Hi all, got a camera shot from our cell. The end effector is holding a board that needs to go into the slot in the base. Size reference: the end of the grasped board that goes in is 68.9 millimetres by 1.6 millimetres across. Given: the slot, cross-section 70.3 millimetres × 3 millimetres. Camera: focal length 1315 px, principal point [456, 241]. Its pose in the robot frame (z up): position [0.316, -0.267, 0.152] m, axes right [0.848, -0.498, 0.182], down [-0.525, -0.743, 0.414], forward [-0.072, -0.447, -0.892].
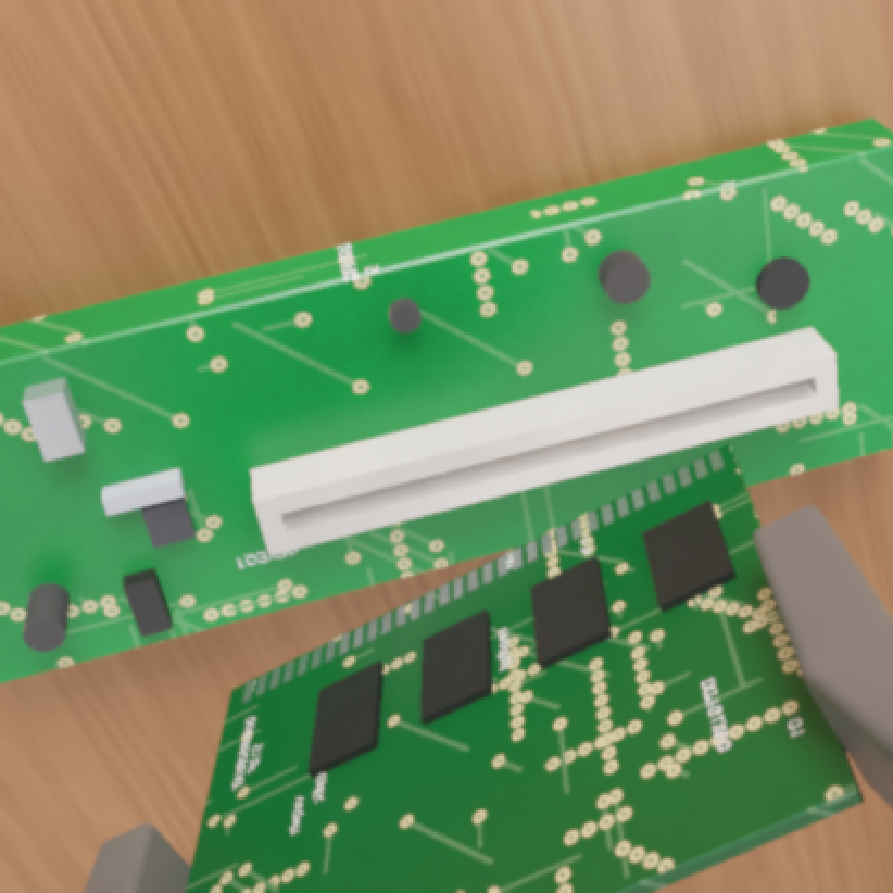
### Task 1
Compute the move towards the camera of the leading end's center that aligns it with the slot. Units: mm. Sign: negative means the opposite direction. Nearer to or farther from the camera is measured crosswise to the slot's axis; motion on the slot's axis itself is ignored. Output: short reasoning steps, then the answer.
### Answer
Leading end at [473, 575], slot at [555, 453]
Gap along the axis ≈ 11.7 mm
Pushed straight in, it lands at [455, 517]
Its miss has a component of 24.3 px away from the camera
Scale that way ≈ 6.35 px/mm
Offset = 24.3 / 6.35 = 3.8 mm
Answer: 3.8
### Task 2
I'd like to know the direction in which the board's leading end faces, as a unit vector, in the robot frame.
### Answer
[0.13, -0.14, -0.98]
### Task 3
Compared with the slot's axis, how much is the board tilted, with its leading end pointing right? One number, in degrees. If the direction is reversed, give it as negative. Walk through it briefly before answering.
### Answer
Leading end at [473, 575]
30 mm back along its center line: [476, 761]
If it were straight, that would be at [531, 768]
The difference has a component of 47.8 px left
At about 10.12 px/mm, that's 47.8 / 10.12 = 4.7 mm
Its tail end leans asin(4.7 / 30) = 9° that way, so its leading end points right
Answer: 9
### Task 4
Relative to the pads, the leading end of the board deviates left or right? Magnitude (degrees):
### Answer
0°
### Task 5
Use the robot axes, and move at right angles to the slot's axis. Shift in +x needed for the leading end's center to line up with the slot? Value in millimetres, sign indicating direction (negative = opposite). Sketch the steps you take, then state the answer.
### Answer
Move right ≈ 14.7 mm, along [0.97, -0.22, 0.00]
Move away from the camera ≈ -3.8 mm, along [-0.22, -0.97, 0.00]
x: 14.7 × 0.97 + -3.8 × -0.22 = 15.1 mm
Answer: 15.1
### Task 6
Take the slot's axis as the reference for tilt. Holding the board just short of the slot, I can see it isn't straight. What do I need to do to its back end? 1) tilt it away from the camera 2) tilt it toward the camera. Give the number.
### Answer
1
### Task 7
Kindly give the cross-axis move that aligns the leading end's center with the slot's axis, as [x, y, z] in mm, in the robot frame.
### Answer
[15.2, 0.5, 0.0]
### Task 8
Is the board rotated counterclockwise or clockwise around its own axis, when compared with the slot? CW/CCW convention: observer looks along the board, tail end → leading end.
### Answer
Counterclockwise
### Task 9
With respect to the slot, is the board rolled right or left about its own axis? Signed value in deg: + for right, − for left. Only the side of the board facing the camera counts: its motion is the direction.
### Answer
-20
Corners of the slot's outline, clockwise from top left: [281, 514], [815, 376], [816, 395], [286, 532]
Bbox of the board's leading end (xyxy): [240, 447, 724, 693]
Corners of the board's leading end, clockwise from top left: [240, 684], [717, 447], [724, 458], [247, 693]
